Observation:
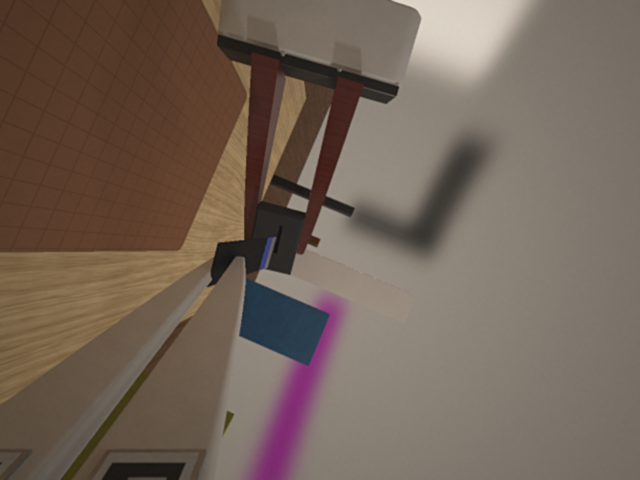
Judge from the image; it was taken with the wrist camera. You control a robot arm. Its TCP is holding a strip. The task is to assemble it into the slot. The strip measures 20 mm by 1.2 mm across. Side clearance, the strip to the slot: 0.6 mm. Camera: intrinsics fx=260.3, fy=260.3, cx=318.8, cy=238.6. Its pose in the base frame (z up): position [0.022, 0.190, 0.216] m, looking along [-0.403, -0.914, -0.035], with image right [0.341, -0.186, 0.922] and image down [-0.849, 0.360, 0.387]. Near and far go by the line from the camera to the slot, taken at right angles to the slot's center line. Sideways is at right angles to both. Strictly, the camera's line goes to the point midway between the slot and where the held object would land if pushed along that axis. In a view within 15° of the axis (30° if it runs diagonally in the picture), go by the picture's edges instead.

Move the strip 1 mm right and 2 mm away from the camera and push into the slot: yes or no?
No. Swing the strip's back end 23° right and 8° away from the camera, pivoting on its tip. Then make that move, and guide it straight in.
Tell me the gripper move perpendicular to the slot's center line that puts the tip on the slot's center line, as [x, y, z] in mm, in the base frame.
[-1.6, 0.0, 0.9]
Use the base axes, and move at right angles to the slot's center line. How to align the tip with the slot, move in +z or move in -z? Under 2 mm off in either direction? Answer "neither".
neither
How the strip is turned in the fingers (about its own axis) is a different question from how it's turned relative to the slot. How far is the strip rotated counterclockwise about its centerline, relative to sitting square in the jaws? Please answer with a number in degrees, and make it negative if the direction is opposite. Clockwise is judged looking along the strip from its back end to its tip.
-18
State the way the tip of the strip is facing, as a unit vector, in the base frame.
[-0.23, -0.95, 0.22]
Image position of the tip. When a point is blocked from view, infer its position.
(271, 252)
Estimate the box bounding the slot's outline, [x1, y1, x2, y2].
[273, 225, 282, 253]
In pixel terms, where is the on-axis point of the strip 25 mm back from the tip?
(248, 257)
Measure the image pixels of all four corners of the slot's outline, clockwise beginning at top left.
(279, 225), (282, 226), (276, 253), (273, 252)
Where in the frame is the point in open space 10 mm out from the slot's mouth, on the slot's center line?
(275, 245)
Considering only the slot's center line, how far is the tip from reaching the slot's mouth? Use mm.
26 mm
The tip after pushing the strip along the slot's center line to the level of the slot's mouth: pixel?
(277, 237)
